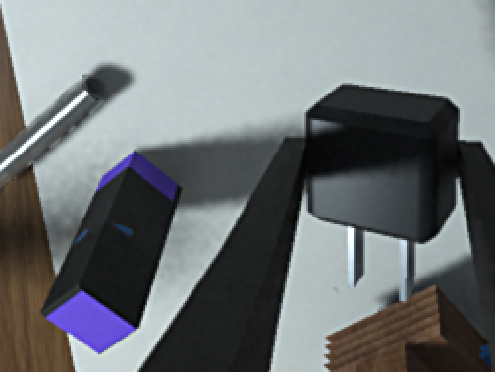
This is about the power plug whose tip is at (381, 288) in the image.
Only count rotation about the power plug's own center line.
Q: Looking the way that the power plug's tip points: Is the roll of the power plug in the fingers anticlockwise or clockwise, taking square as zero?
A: clockwise
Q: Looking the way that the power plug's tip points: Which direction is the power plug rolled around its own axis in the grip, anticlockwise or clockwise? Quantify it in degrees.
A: clockwise, 21 deg
